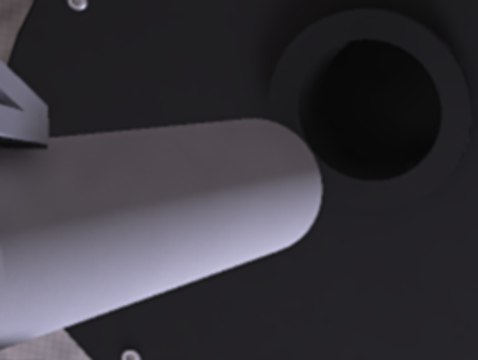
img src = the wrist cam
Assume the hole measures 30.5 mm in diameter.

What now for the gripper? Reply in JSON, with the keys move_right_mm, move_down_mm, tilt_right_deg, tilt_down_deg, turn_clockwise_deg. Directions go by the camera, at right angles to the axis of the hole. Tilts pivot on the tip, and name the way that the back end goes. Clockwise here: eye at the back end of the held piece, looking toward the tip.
{"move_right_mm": 17.2, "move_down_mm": -11.1, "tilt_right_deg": 7, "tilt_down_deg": 5, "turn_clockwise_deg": 0}
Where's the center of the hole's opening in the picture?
[370, 111]
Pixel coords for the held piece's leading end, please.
[256, 186]
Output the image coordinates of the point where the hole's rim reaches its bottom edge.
[373, 181]
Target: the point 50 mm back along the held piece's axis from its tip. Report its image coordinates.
[122, 216]
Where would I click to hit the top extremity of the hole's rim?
[366, 39]
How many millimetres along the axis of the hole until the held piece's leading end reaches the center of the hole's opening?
Unclear when looking along the axis: about 11 to 40 mm. A look from the side would settle it.
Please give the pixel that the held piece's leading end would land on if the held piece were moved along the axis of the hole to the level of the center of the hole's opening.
[292, 162]
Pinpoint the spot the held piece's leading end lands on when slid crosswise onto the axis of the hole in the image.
[342, 129]
